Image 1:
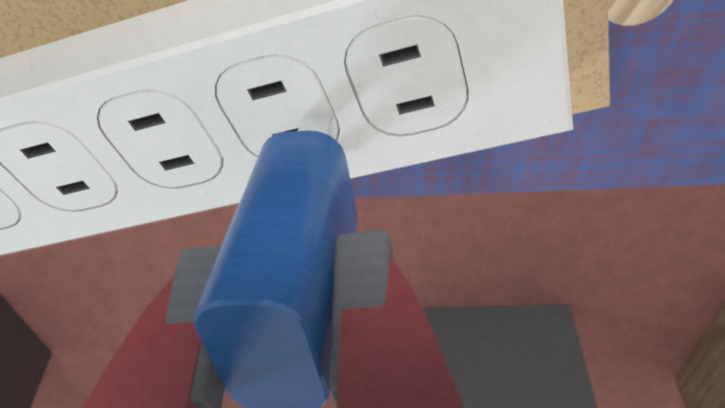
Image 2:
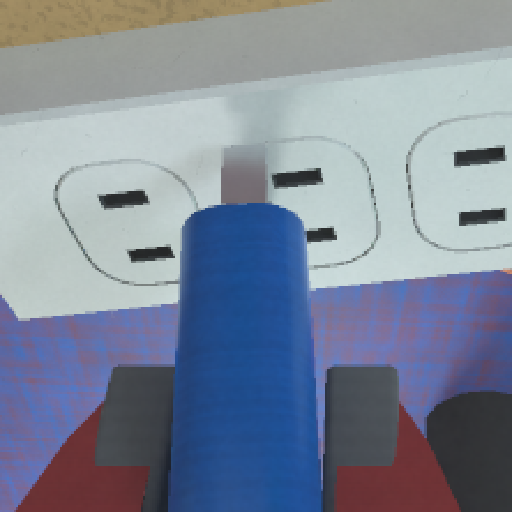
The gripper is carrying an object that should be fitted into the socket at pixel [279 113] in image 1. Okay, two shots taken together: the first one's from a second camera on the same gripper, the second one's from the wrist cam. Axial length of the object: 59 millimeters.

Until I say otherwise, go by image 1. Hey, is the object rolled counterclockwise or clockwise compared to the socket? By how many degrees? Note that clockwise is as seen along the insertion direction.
clockwise, 8.6 deg
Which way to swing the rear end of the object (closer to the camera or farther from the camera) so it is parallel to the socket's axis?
farther
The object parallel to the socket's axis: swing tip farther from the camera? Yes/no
no
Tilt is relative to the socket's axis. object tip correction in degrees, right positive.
-6.5
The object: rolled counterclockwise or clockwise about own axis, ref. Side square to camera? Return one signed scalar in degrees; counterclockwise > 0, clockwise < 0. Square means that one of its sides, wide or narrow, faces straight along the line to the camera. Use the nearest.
23.3
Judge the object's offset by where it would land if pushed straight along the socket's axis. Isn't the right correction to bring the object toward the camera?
Yes
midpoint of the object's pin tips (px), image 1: (323, 141)
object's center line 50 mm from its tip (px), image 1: (276, 317)
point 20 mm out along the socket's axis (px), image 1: (268, 179)
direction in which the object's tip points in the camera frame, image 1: [0.10, -0.64, 0.76]
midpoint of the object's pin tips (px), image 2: (249, 176)
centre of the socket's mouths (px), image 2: (305, 208)
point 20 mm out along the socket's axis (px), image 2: (300, 300)
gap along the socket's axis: 1 mm
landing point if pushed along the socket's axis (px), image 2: (249, 170)
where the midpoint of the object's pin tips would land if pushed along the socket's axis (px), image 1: (324, 137)
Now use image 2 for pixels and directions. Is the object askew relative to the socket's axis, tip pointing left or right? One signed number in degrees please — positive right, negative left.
-5.3
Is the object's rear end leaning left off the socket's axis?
no
